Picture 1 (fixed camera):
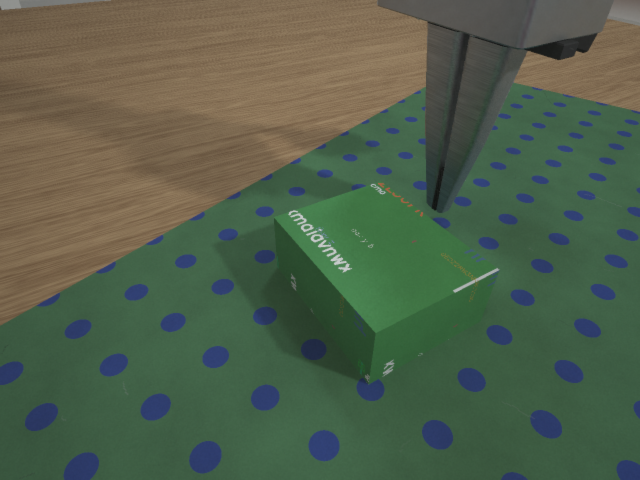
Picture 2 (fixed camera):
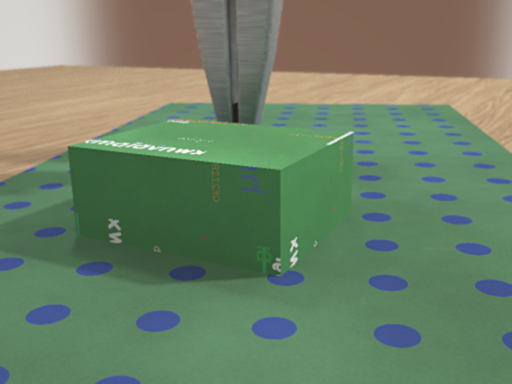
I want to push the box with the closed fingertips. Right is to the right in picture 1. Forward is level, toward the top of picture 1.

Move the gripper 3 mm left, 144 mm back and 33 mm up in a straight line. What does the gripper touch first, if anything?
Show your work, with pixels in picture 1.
Path of the gripper's tip: [437, 208] to [542, 384]
Height above the table: 9 mm to 42 mm
After 67 mm, a finger hits the box at [461, 241].
Answer: The box
